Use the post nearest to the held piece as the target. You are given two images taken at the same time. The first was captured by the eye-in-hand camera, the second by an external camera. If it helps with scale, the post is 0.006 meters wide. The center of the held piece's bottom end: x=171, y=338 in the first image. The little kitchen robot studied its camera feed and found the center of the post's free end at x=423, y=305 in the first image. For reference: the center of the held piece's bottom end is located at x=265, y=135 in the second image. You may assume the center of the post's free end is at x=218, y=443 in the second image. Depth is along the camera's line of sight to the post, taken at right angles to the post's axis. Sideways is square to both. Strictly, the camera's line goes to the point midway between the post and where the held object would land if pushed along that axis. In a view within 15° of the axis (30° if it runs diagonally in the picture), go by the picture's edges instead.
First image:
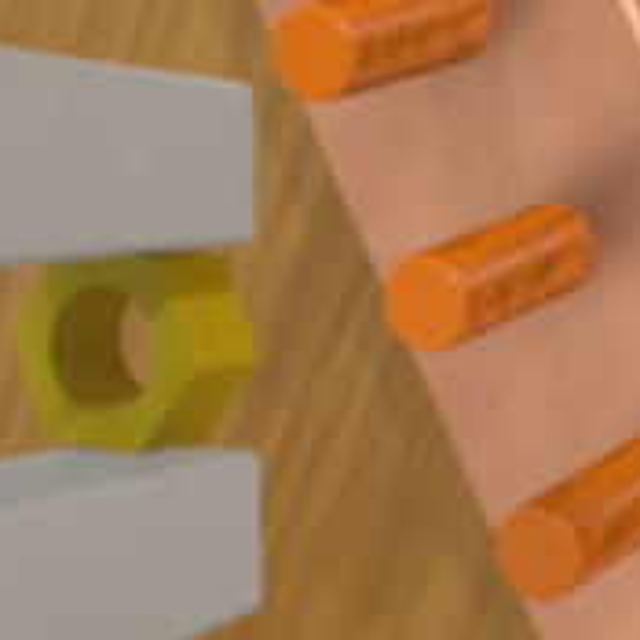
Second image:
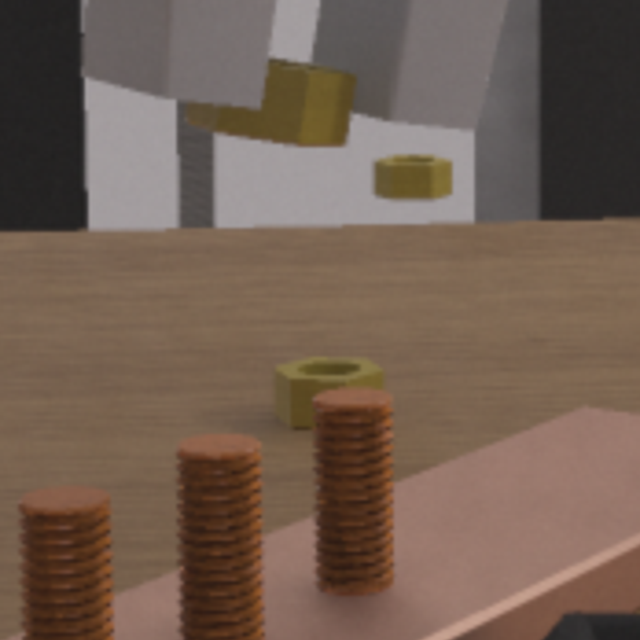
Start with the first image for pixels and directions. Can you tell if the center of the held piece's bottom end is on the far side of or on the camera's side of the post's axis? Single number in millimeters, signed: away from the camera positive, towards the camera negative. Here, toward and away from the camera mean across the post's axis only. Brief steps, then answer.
The first image: leading end at x=171, y=338, post at x=423, y=305
The second image: leading end at x=265, y=135, post at x=218, y=443
Let g be the gap along the axis, d the offset away from the first image's camera, and s the offset downward in the first image
s ≈ -3.6 mm
In the first image it looks 11.8 mm out along the axis: 0.62 g + 0.78 d + 0.01 s = 11.8
In the second image it looks 20.8 mm out along the axis: 0.97 g + 0.15 d - 0.19 s = 20.8
Solving: g = 21.0 mm, d = -1.5 mm
Answer: -1.5

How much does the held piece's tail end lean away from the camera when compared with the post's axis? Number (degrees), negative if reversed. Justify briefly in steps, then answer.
Leading end at x=171, y=338
10 mm back along its center line: x=28, y=360
If it were straight, that would be at x=25, y=397
The difference has a component of 14.4 px towards the camera
At about 15.98 px/mm, that's 14.4 / 15.98 = 0.9 mm
Its tail end leans asin(0.9 / 10) = 5° that way, so its leading end points away from the camera
Answer: -5

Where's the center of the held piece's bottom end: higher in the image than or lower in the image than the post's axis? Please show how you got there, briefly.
Leading end at x=171, y=338, post at x=423, y=305
Gap along the axis ≈ 21.0 mm
Pushed straight on, it lands at x=419, y=240
Its miss has a component of 61.9 px up in the image
Scale that way ≈ 17.42 px/mm
Offset = 61.9 / 17.42 = 3.6 mm
Answer: higher

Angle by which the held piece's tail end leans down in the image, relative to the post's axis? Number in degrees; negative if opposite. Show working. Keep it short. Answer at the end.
Leading end at x=171, y=338
10 mm back along its center line: x=28, y=360
If it were straight, that would be at x=25, y=397
The difference has a component of 32.9 px up in the image
At about 21.62 px/mm, that's 32.9 / 21.62 = 1.5 mm
Its tail end leans asin(1.5 / 10) = 9° that way, so its leading end points down in the image
Answer: -9
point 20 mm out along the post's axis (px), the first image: x=190, y=407
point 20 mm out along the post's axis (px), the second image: x=213, y=155
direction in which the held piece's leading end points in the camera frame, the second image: [-0.16, 0.99, 0.06]
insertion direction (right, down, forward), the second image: [-0.01, 0.99, 0.15]
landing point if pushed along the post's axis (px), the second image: x=269, y=435

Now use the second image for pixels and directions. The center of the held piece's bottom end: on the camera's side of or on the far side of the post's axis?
far side

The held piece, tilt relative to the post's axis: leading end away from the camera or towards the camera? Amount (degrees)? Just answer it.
4° towards

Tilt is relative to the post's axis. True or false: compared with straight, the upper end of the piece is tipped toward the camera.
False
